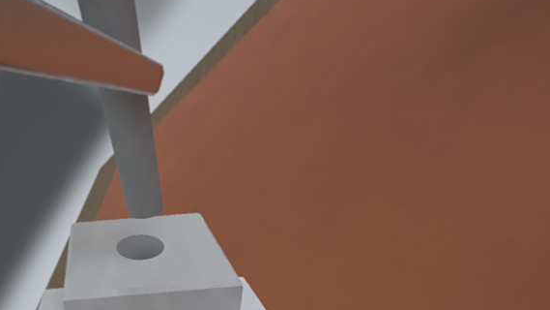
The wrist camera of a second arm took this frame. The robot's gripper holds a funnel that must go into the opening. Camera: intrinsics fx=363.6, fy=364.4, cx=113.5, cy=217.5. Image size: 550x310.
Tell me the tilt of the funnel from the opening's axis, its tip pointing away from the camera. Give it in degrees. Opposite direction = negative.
0

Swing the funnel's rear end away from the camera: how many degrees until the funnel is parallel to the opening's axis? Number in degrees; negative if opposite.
0

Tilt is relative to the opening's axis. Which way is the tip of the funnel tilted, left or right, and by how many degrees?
Right, 8 degrees

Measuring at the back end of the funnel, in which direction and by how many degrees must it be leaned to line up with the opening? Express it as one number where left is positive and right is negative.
-8°

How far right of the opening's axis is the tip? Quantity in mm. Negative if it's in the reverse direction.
1.7

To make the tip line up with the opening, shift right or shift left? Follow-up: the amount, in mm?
left, 1.7 mm

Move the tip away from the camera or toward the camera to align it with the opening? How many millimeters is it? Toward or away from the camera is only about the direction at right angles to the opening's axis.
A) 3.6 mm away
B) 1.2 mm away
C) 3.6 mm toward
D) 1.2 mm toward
A

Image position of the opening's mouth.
x=140, y=246

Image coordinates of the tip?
x=146, y=210

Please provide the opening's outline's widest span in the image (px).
48 px

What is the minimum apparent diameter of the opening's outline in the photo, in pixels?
25 px

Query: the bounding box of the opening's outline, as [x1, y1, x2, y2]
[116, 234, 164, 259]

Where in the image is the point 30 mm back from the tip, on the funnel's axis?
x=120, y=76

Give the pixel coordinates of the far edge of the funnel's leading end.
x=145, y=203

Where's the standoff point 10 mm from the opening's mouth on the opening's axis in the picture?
x=138, y=211

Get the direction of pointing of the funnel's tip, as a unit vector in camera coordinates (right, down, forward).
[0.21, 0.88, 0.44]

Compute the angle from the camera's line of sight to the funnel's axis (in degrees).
64 deg

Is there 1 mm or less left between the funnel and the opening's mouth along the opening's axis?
no

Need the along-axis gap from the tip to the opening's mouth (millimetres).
12.1 mm

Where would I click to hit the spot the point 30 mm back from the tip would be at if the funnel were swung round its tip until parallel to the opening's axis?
x=142, y=73

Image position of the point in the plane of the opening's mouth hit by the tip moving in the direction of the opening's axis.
x=147, y=253
